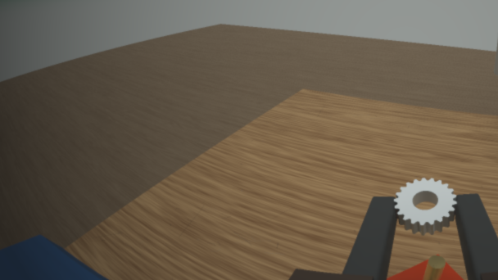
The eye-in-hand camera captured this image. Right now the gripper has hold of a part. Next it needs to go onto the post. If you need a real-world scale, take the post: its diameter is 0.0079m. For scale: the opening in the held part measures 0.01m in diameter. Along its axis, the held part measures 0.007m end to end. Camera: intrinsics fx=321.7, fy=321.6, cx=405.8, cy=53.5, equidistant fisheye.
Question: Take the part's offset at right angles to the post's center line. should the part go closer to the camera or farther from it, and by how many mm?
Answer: closer to the camera, 1.4 mm
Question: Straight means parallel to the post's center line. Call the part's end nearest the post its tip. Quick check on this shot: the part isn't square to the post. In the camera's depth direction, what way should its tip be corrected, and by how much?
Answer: Toward the camera, 10°
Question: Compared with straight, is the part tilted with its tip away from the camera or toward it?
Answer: It's tilted with its tip away from the camera.
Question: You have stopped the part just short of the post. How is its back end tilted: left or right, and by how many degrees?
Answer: Left, 9°
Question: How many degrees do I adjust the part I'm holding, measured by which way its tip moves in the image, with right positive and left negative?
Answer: -9°
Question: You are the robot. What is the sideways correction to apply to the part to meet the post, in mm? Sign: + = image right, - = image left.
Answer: +10.2 mm
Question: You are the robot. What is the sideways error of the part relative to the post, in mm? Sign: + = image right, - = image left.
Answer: -10.2 mm
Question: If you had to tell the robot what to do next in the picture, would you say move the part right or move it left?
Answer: I'd say move it right.
